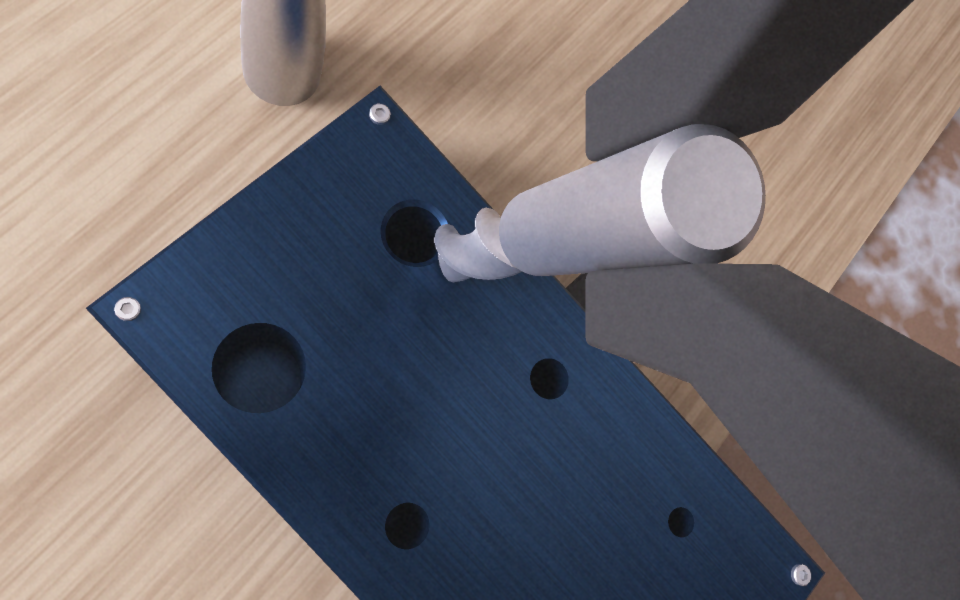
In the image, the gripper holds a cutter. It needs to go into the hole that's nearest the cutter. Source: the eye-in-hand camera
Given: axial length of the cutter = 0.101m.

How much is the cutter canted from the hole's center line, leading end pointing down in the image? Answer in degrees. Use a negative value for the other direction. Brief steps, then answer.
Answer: Leading end at (450, 253)
50 mm back along its center line: (525, 235)
If it were straight, that would be at (524, 170)
The difference has a component of 63.3 px down in the image
At about 6.23 px/mm, that's 63.3 / 6.23 = 10.2 mm
Its rear end leans asin(10.2 / 50) = 12° that way, so its leading end points up in the image
=> -12
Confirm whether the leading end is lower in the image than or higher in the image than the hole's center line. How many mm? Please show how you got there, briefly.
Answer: Leading end at (450, 253), hole at (415, 232)
Gap along the axis ≈ 2.9 mm
Pushed straight in, it lands at (447, 256)
Its miss has a component of 21.4 px down in the image
Scale that way ≈ 4.41 px/mm
Offset = 21.4 / 4.41 = 4.9 mm
=> 4.9 mm lower
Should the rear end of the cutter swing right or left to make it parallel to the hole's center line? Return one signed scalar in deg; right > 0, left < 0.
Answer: -1
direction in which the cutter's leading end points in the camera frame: [-0.27, 0.00, 0.96]
